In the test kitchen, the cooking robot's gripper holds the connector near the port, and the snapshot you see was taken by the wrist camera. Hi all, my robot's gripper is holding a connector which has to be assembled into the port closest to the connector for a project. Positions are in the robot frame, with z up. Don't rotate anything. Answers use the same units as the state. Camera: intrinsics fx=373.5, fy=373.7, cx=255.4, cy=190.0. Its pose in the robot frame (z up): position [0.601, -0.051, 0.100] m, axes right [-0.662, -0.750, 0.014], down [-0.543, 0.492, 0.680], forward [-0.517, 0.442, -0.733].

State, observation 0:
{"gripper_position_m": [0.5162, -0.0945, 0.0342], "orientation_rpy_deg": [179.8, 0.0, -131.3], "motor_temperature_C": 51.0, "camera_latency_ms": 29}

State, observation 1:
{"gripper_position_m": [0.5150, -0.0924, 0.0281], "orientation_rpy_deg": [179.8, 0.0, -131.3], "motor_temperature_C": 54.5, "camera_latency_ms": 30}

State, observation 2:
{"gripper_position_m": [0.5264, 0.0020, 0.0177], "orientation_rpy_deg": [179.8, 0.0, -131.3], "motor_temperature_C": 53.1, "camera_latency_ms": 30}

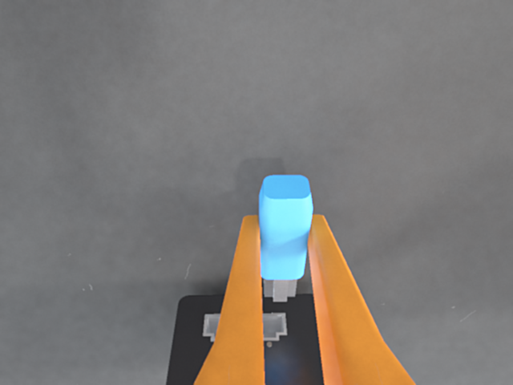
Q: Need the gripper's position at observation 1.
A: [0.5150, -0.0924, 0.0281]

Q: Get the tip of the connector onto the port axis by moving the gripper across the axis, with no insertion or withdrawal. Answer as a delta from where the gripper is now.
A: [0.0024, 0.0028, 0.0027]
